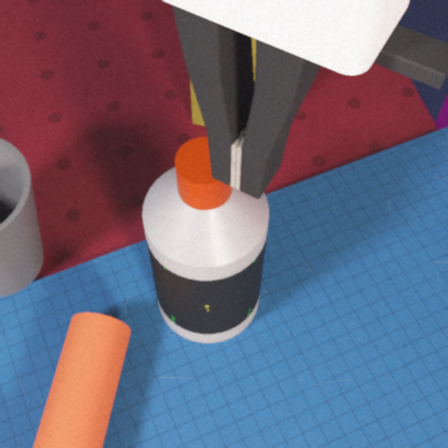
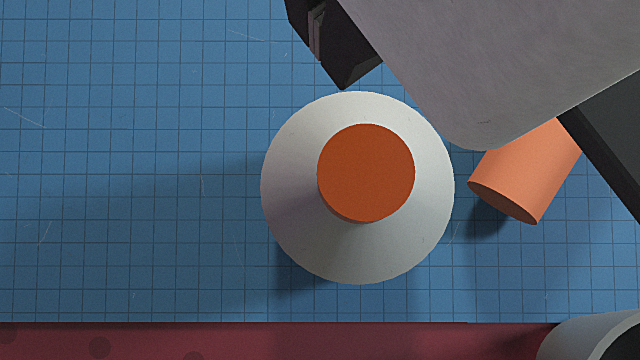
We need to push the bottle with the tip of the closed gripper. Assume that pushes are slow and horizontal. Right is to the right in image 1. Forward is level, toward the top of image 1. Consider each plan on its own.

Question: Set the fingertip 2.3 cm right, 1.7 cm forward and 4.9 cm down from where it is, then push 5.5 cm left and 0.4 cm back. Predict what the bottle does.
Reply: It starts to tip over.

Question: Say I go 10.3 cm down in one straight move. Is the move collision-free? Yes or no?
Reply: No
